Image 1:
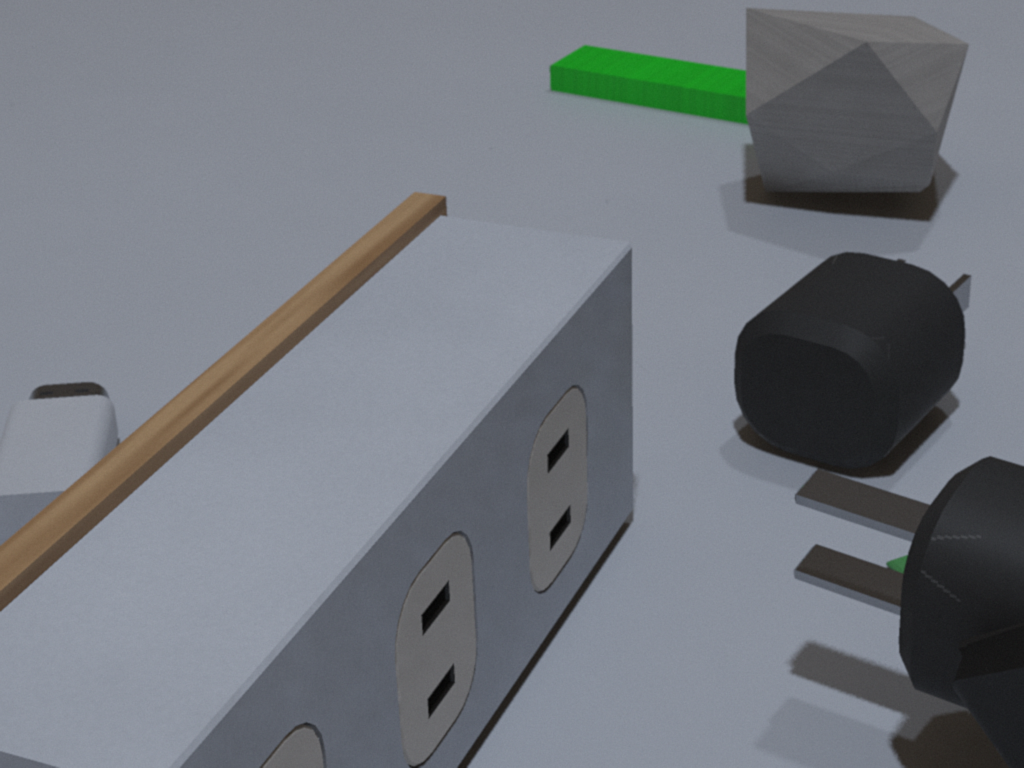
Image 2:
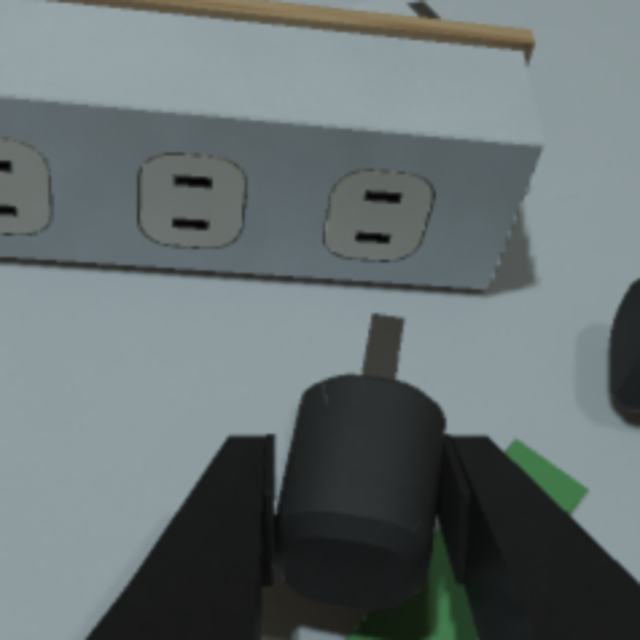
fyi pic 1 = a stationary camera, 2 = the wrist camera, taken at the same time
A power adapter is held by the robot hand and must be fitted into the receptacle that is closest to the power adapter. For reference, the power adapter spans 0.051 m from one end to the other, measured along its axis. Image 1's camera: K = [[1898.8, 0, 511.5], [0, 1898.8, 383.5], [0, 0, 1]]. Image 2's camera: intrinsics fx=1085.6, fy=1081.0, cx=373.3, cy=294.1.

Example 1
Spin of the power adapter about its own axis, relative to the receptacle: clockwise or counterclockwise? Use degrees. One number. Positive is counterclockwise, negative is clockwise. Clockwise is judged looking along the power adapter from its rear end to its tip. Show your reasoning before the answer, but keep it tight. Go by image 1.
Across its tip, its midline runs from [802, 564] to [804, 480]
Matched to the receptacle, that would run from [800, 567] to [807, 478]
So it's rolled about 6° counterclockwise
Final answer: 6

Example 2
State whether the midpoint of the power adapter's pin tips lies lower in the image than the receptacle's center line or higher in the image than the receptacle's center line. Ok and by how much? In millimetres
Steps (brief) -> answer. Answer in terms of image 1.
Tip at [803, 523], receptacle at [559, 489]
Gap along the axis ≈ 35.6 mm
Pushed straight in, it lands at [555, 475]
Its miss has a component of 12.8 px up in the image
Scale that way ≈ 7.14 px/mm
Offset = 12.8 / 7.14 = 1.8 mm
Final answer: Higher, 1.8 mm

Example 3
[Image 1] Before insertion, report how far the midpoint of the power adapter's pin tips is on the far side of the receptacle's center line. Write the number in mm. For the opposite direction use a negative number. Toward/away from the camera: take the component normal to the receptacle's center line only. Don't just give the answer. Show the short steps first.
Image 1: tip at [803, 523], receptacle at [559, 489]
Image 2: tip at [385, 337], receptacle at [377, 217]
Let g be the gap along the axis, d the offset away from image 1's camera, and s the offset downward in image 1
s ≈ -1.8 mm
In image 1 it looks 32.7 mm out along the axis: 0.94 g + 0.33 d = 32.7
In image 2 it looks -0.5 mm across the axis (right is positive): 0.68 d - 0.73 s = -0.5
Solving: g = 35.7 mm, d = -2.7 mm
Final answer: -2.7

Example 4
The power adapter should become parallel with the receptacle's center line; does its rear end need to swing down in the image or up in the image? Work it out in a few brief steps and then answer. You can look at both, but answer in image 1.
Tip at [803, 523]
20 mm back along its center line: [945, 570]
If it were straight, that would be at [954, 552]
The difference has a component of 20.0 px down in the image
At about 7.8 px/mm, that's 20.0 / 7.8 = 2.6 mm
Its rear end leans asin(2.6 / 20) = 7° that way, so its tip points up in the image
Final answer: Up

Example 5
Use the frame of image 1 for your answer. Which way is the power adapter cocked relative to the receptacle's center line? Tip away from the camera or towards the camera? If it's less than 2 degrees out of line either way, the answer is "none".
Away

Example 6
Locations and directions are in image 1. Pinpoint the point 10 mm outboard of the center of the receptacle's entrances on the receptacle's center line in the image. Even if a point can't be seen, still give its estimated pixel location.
[626, 502]

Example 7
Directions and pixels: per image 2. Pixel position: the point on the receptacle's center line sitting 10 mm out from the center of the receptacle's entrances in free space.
[380, 251]

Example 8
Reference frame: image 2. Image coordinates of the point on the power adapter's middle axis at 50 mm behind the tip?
[347, 572]

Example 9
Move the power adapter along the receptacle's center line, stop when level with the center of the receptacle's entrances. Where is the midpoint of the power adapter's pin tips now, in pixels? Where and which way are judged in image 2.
[374, 208]

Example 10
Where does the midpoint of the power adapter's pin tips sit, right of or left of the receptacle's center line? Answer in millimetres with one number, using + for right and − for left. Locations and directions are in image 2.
-0.5
